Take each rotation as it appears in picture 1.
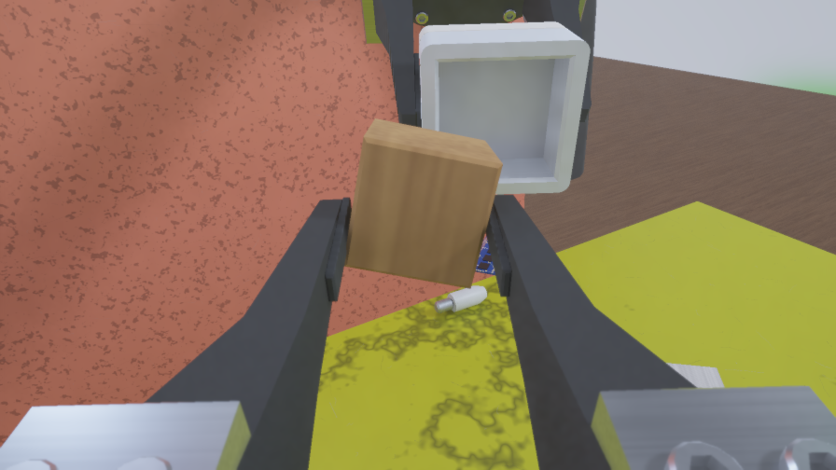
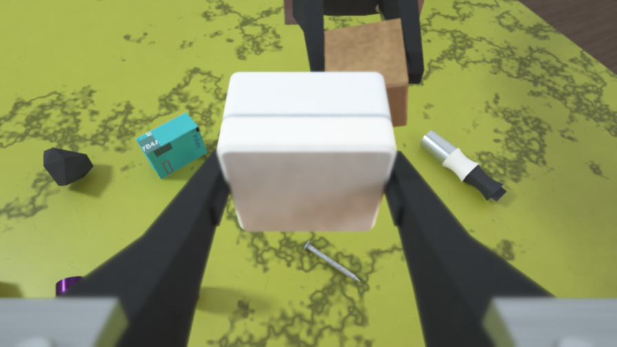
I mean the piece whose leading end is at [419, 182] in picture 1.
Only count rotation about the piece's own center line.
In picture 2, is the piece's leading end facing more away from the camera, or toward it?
toward
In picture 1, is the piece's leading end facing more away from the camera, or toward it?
away
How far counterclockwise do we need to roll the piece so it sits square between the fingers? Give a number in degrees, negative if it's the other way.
13
